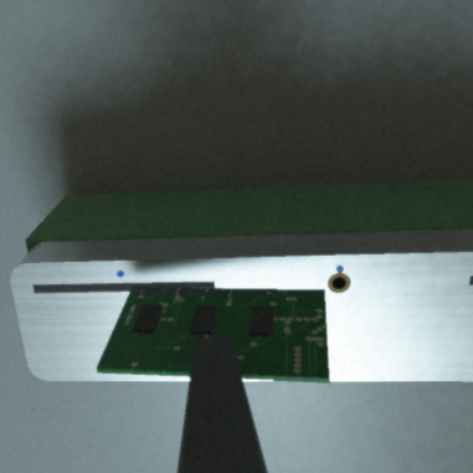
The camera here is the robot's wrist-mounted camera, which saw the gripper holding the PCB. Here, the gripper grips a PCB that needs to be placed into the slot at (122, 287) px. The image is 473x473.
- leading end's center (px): [225, 289]
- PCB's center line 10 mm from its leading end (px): [221, 311]
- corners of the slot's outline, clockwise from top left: [32, 285], [214, 281], [214, 289], [34, 293]
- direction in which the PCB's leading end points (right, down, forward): [0.18, -0.53, 0.83]
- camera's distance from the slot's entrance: 16.7 cm
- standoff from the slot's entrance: 6.9 mm
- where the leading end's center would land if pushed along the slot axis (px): [226, 278]
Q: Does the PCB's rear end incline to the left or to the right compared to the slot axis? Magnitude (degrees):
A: 3° left
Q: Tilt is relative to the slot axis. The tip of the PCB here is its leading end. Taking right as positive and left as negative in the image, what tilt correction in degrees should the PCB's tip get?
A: -3°
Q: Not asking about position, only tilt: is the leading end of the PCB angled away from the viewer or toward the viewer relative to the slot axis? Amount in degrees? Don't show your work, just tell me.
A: 8° toward
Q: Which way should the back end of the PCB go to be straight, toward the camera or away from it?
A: Toward the camera, by 8°.
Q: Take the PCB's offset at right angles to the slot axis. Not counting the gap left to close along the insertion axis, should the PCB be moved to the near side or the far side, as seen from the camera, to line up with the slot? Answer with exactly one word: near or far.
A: far
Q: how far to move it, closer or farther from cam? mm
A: farther, 10.3 mm
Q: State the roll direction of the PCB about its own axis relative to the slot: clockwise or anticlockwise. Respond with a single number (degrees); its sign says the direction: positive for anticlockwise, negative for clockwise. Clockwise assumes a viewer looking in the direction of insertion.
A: 1
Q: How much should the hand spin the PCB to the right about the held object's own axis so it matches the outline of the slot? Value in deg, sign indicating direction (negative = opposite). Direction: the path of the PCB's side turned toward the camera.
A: 1
